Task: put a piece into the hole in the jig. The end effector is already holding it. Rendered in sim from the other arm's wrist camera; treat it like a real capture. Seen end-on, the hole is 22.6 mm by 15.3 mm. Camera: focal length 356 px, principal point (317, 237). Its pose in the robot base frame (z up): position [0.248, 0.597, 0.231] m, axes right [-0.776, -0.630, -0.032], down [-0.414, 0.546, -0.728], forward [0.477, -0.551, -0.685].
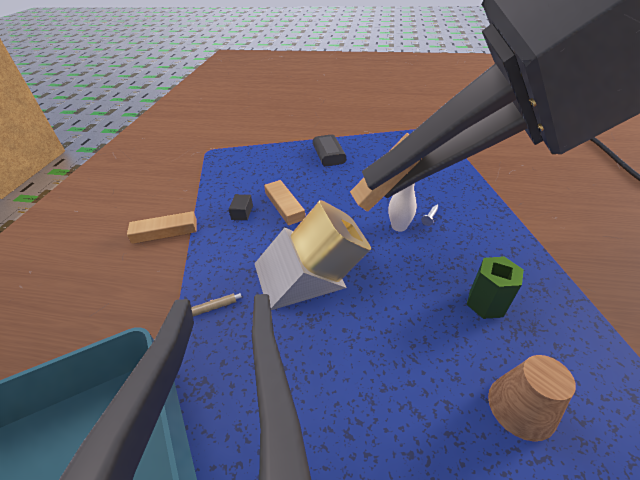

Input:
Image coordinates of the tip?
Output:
(358, 201)

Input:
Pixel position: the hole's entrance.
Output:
(352, 230)

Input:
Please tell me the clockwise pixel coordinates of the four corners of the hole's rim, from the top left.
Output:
(340, 218), (352, 224), (363, 242), (351, 236)

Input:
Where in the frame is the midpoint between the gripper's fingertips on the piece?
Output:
(375, 185)

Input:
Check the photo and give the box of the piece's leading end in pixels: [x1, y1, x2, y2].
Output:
[349, 191, 368, 212]

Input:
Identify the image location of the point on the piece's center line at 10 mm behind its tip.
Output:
(367, 192)

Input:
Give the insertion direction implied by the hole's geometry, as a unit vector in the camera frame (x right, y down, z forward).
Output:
[-0.62, 0.70, 0.35]

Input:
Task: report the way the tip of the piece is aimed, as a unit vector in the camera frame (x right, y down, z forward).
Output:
[-0.66, 0.67, 0.34]

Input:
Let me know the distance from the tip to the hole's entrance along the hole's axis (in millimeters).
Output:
20.4

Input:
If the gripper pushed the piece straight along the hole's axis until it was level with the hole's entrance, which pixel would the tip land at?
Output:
(341, 220)

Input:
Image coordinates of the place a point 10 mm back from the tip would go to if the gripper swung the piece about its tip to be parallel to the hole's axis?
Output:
(367, 192)

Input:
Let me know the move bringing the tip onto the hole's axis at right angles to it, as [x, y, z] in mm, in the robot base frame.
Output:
[-9.9, -0.3, -5.2]

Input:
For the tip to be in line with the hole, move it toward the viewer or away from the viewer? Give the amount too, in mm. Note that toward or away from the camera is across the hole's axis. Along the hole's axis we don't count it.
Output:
Can't tell exactly from this view: probably between 8.0 mm toward and 4.0 mm away. I'd look again from closer, or from another side.

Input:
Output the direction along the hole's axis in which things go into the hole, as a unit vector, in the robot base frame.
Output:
[0.36, 0.58, -0.73]

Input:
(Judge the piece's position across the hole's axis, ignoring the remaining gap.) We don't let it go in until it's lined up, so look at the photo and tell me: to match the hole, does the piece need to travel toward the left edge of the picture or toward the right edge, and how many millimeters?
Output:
Toward the right edge, 11.2 mm

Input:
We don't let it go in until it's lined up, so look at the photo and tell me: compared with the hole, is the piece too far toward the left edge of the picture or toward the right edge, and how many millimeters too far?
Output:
Toward the left edge, 11.2 mm

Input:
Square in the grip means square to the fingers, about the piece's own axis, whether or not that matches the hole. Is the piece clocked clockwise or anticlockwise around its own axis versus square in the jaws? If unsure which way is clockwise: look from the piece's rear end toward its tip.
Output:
Clockwise
